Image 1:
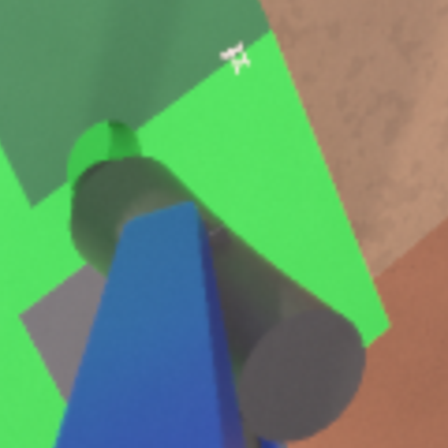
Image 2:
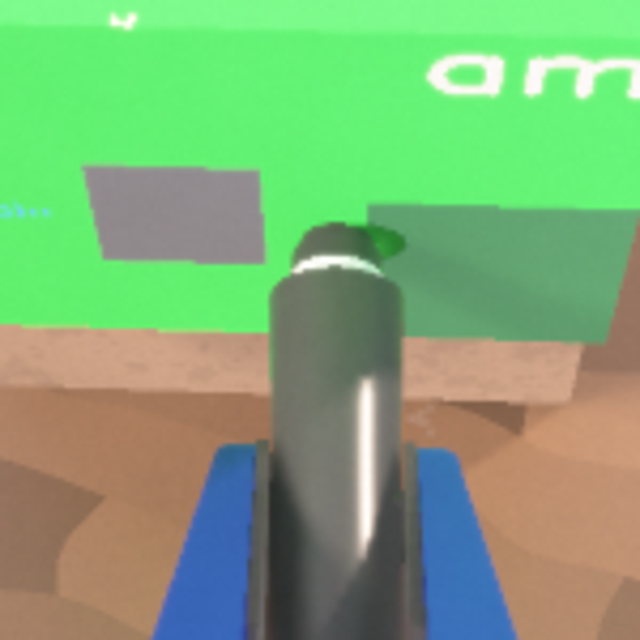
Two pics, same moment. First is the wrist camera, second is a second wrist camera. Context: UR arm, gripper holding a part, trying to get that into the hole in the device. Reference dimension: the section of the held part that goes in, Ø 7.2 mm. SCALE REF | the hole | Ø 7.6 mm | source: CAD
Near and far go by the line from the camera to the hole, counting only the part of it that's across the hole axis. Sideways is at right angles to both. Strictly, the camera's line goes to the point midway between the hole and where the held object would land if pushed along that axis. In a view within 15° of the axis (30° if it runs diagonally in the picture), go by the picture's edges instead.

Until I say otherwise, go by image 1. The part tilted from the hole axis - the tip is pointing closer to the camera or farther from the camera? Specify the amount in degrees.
farther, 4°
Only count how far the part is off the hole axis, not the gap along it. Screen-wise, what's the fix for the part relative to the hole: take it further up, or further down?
Take it further up on the screen.
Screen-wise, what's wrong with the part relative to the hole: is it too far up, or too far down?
It's too far down on the screen.
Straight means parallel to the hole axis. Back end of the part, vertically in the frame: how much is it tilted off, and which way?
6°, down
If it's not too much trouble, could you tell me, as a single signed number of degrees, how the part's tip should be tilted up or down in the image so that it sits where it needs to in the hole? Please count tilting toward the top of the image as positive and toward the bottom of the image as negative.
-6°
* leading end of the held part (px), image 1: (101, 190)
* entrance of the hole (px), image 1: (105, 162)
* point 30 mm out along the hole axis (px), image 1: (316, 285)
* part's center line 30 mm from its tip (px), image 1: (268, 345)
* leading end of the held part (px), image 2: (336, 240)
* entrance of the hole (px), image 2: (358, 242)
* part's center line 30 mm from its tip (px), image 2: (335, 628)
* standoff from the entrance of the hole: 1 mm
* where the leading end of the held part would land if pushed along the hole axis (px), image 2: (336, 234)
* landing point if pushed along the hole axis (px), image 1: (97, 188)
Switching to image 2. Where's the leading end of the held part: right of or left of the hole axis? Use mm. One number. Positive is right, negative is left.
-2
